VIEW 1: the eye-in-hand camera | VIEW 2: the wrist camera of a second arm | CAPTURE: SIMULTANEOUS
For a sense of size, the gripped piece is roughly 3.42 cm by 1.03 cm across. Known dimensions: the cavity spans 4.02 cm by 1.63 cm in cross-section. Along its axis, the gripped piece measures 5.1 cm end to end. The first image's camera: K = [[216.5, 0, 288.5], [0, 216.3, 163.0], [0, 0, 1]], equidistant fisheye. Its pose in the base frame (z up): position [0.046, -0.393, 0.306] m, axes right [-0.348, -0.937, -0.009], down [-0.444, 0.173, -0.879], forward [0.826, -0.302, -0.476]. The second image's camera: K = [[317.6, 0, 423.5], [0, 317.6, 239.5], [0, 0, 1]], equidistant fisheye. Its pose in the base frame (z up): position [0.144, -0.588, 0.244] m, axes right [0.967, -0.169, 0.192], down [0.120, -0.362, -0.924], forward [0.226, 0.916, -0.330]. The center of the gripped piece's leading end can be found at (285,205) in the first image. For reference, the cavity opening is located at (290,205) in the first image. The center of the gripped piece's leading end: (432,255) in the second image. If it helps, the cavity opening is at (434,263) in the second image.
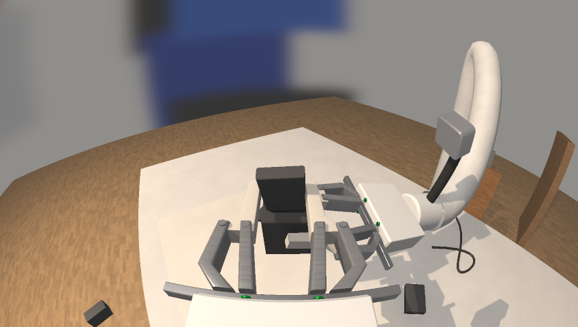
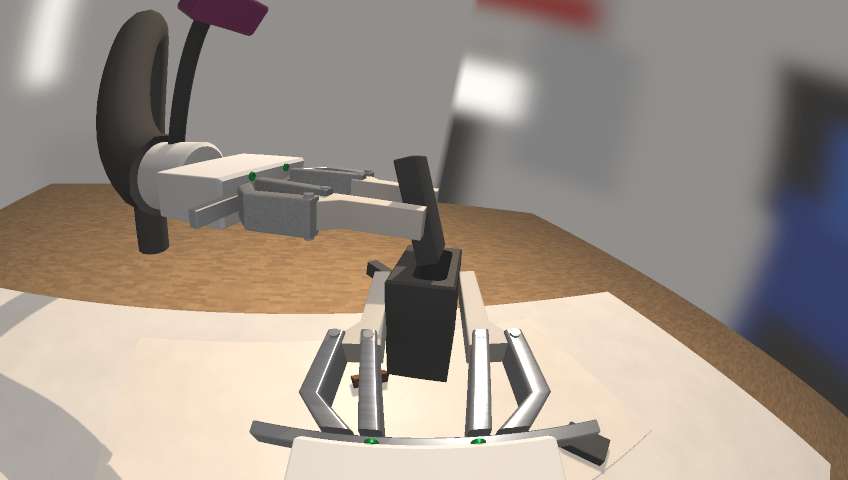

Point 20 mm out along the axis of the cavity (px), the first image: (291,189)
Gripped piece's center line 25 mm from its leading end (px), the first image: (283,191)
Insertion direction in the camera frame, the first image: [-0.01, 0.79, 0.61]
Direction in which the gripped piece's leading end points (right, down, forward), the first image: [0.06, 0.60, 0.80]
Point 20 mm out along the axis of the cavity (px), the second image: (436,225)
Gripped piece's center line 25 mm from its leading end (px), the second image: (422,208)
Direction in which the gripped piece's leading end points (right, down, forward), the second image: [0.21, 0.95, 0.21]
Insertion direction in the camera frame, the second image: [-0.04, 0.95, 0.32]
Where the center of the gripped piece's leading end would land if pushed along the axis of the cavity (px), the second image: (432,259)
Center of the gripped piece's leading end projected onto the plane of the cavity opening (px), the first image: (285,206)

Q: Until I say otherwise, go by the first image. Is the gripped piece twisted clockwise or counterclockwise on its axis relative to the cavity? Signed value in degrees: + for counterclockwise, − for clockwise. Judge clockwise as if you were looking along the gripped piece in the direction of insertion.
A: 0

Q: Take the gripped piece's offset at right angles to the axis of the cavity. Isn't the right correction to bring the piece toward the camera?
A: No

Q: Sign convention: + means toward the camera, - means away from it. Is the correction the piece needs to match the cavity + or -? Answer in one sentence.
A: The correction is -.

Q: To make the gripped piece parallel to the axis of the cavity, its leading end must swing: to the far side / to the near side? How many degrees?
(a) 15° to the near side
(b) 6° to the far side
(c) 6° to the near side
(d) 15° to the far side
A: a

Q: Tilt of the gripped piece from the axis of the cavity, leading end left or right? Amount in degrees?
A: 4° right

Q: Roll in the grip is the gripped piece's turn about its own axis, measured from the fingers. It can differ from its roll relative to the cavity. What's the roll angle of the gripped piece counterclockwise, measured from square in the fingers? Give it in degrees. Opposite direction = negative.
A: 1

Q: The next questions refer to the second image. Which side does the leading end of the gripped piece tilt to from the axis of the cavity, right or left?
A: Right

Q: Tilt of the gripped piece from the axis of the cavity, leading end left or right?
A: Right
